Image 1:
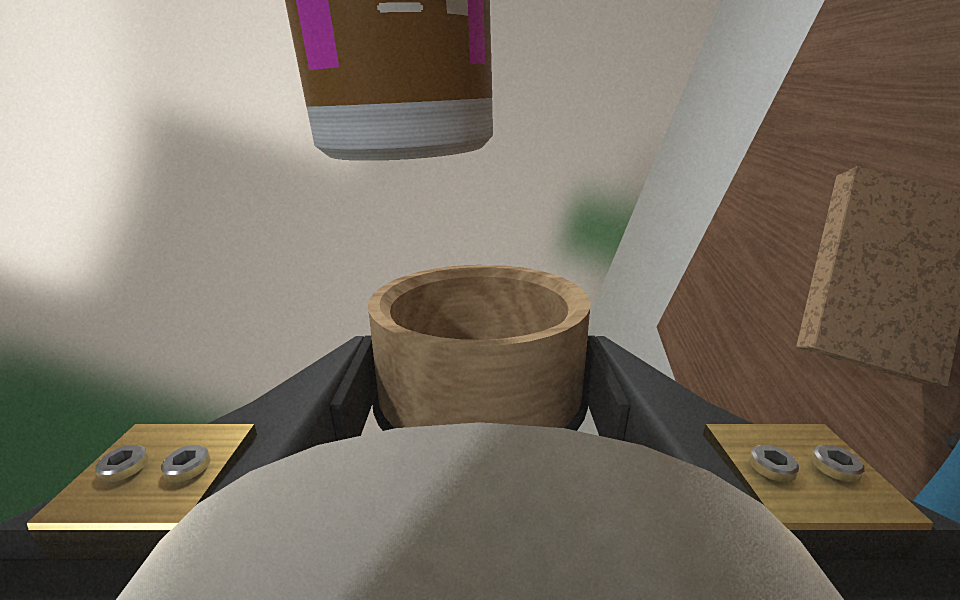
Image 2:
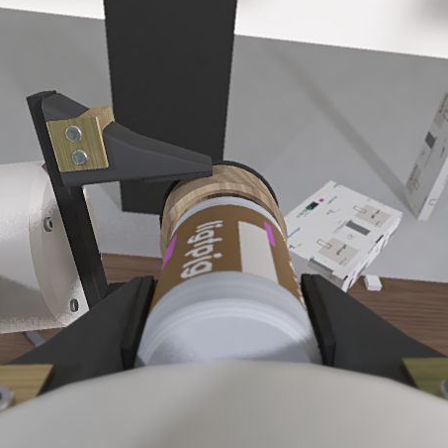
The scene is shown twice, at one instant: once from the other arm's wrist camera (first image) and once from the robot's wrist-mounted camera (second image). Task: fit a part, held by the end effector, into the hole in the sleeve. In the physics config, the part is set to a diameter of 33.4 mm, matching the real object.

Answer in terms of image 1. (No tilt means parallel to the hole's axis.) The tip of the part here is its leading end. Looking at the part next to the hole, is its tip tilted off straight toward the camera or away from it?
Its tip is tilted off away from the camera.
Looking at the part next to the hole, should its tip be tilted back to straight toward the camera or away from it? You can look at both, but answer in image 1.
Its tip should be tilted back toward the camera.
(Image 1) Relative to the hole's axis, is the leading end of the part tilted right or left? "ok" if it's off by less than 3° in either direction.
ok
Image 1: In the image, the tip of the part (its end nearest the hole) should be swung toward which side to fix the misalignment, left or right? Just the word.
left
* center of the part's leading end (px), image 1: [407, 149]
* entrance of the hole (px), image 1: [479, 295]
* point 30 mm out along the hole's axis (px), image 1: [477, 151]
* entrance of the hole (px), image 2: [224, 244]
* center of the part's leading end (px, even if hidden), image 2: [227, 248]
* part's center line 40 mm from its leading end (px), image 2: [228, 331]
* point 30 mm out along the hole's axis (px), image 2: [232, 286]
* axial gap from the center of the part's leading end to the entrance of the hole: 30.6 mm
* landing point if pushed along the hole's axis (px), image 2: [219, 210]
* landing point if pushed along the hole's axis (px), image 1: [417, 296]
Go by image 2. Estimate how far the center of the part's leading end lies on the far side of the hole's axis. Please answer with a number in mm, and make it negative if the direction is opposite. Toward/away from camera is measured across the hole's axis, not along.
-13.6
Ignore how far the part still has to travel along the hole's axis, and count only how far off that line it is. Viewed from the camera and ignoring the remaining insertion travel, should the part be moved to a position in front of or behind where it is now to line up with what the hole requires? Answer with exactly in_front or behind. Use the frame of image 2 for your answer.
behind
